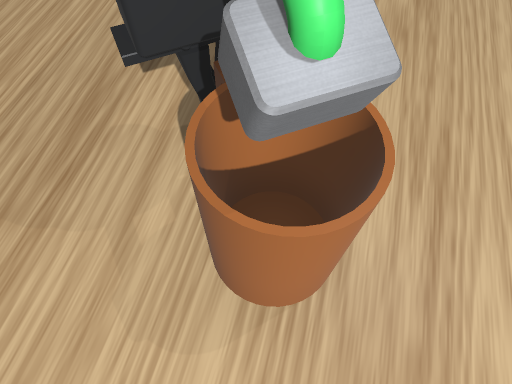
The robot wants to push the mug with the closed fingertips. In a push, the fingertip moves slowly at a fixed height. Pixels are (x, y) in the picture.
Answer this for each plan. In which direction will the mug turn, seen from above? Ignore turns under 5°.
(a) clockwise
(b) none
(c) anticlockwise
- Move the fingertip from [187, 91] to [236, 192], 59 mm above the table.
c
